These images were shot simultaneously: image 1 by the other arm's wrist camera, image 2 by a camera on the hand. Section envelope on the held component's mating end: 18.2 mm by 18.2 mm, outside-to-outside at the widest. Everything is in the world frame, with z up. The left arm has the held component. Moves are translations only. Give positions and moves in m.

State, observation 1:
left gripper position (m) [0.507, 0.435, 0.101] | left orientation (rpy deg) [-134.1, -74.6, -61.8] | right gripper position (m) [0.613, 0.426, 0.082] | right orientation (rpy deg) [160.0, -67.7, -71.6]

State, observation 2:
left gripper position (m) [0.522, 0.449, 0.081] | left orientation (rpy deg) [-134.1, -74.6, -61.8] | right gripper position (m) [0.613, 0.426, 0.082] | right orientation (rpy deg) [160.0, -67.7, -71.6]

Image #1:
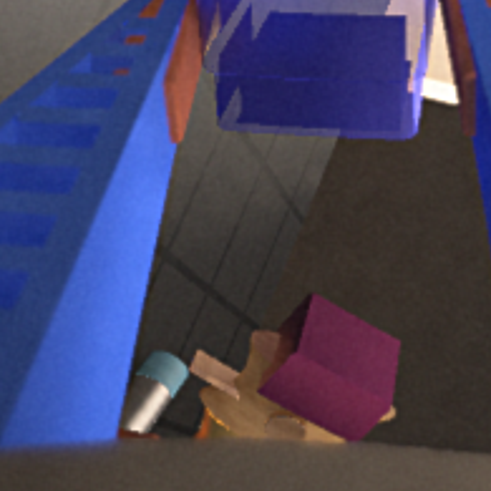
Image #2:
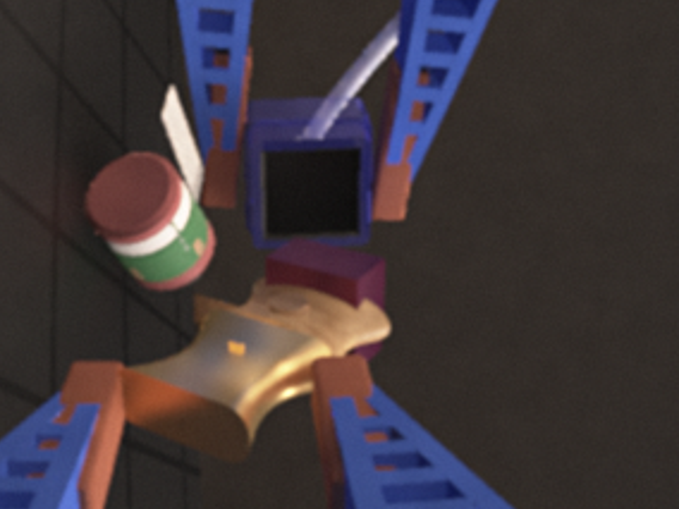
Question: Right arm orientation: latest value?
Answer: [160.0, -67.7, -71.6]
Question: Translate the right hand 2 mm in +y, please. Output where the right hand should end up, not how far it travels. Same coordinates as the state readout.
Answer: [0.613, 0.428, 0.082]
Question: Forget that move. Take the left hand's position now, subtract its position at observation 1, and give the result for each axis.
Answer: [0.015, 0.014, -0.020]
